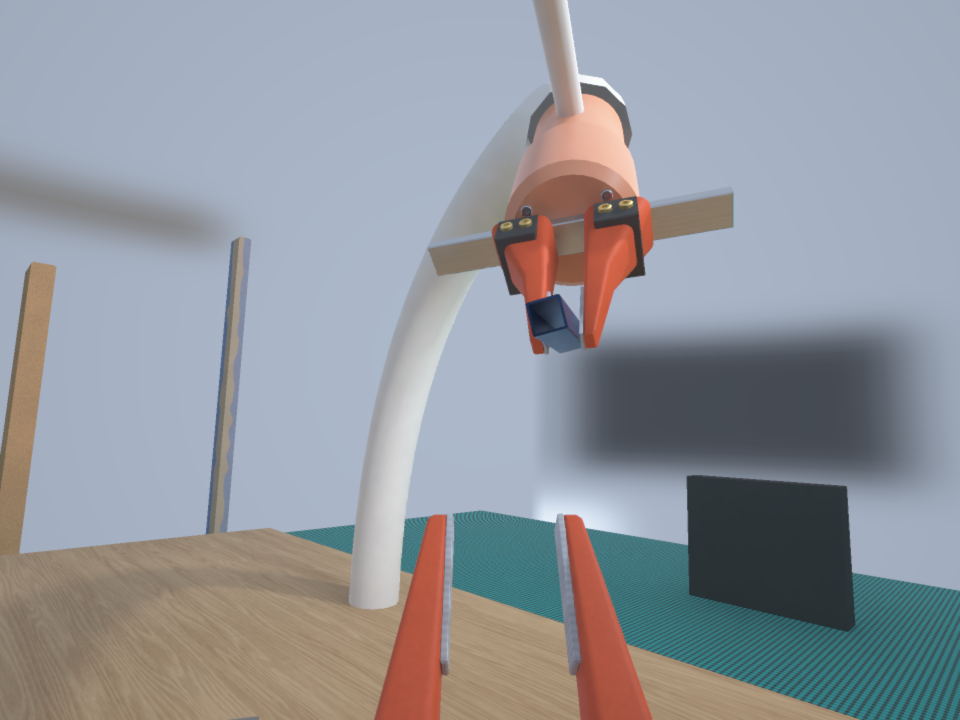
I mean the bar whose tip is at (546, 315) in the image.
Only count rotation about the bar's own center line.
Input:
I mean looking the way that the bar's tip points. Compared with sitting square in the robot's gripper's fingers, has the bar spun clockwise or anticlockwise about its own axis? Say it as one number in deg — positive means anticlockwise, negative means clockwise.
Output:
-8
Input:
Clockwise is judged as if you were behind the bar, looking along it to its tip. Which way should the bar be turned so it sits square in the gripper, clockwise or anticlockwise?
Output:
Anticlockwise
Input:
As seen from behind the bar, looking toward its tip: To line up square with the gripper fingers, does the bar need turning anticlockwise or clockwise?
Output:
Anticlockwise
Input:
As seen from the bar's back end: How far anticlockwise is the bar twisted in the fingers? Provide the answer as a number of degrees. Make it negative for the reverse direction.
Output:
-8
